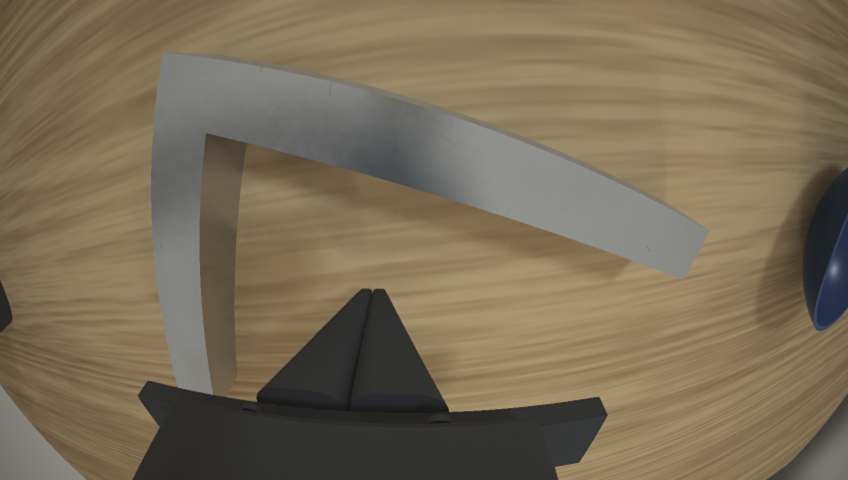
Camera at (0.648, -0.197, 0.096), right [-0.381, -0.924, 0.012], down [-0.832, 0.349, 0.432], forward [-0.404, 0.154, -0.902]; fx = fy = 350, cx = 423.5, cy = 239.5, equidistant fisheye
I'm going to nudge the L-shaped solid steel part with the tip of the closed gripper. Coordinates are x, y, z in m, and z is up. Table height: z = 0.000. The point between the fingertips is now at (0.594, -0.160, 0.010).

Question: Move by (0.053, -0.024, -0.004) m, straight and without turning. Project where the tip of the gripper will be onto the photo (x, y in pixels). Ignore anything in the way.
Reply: (372, 107)

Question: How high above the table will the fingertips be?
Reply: 0.007 m

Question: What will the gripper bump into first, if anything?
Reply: The L-shaped solid steel part

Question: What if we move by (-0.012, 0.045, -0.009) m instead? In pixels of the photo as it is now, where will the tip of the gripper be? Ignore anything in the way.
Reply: (289, 350)

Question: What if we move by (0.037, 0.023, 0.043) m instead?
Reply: (166, 326)

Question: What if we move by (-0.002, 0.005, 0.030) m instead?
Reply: (347, 390)
